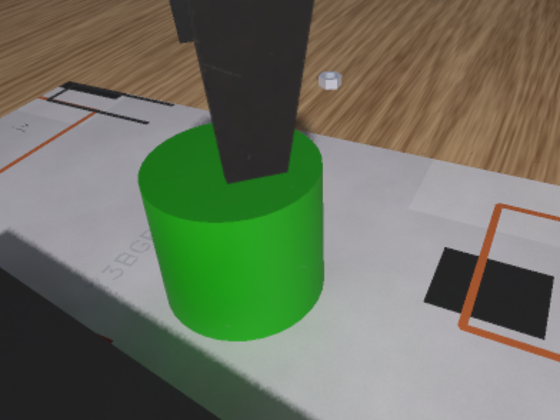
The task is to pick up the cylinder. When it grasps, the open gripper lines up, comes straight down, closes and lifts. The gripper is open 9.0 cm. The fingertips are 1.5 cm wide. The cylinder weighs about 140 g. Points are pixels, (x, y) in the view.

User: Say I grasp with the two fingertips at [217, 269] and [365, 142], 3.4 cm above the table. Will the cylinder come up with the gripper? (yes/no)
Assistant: no
